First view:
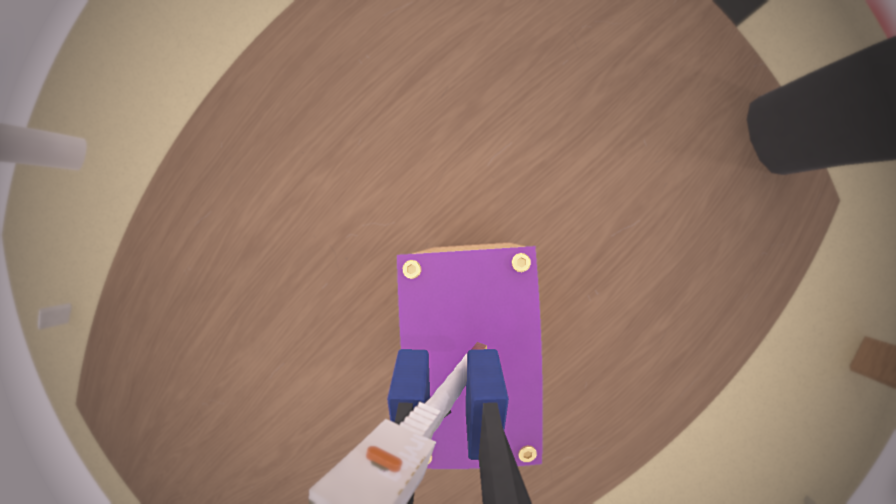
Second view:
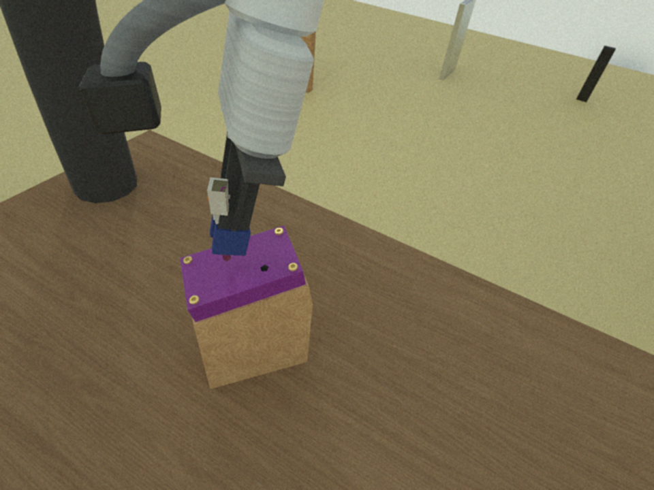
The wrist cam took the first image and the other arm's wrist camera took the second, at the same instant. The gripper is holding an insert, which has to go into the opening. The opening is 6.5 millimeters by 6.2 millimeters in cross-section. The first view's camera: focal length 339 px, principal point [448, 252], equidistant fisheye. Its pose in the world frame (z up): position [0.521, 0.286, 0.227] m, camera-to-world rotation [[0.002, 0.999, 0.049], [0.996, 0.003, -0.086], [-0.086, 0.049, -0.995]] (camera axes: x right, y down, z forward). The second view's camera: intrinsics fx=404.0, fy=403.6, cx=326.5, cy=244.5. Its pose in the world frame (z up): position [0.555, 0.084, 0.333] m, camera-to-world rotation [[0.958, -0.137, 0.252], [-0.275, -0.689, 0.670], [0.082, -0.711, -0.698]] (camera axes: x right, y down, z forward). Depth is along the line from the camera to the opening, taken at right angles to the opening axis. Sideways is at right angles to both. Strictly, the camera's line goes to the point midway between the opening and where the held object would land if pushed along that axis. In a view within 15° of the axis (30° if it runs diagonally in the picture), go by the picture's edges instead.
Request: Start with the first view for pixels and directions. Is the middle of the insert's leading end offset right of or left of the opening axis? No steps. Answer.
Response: Right
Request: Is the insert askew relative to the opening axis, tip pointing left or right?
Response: Right
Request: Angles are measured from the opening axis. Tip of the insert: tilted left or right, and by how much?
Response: Right by 13°
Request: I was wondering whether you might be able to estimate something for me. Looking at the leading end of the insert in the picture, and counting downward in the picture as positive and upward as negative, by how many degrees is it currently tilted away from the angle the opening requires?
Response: -10°
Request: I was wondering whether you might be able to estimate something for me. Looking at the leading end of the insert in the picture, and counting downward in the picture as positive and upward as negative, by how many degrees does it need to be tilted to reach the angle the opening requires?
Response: +10°
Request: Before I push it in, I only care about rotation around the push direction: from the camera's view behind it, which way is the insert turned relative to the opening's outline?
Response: Clockwise
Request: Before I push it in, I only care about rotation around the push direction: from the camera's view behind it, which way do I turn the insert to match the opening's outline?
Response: Counterclockwise
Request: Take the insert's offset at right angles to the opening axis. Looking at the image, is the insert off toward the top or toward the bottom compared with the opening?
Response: It's off toward the top of the image.
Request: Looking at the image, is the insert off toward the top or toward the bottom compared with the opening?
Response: It's off toward the top of the image.
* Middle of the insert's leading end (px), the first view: [480, 349]
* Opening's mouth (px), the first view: [442, 410]
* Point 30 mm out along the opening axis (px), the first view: [429, 444]
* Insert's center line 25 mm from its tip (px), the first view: [458, 380]
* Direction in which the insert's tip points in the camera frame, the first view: [0.31, -0.05, 0.95]
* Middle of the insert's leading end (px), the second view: [227, 258]
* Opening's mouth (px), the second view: [264, 268]
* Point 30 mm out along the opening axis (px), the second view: [254, 239]
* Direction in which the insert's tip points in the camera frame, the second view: [-0.14, 0.54, 0.83]
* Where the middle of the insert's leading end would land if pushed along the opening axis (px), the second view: [229, 264]
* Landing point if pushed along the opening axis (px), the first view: [480, 346]
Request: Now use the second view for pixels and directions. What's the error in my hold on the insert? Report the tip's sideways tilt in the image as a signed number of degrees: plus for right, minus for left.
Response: -9°
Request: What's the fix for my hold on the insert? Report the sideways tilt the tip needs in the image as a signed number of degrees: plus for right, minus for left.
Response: 9°
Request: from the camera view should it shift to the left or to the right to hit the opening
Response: to the right
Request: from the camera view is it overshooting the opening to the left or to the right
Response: to the left
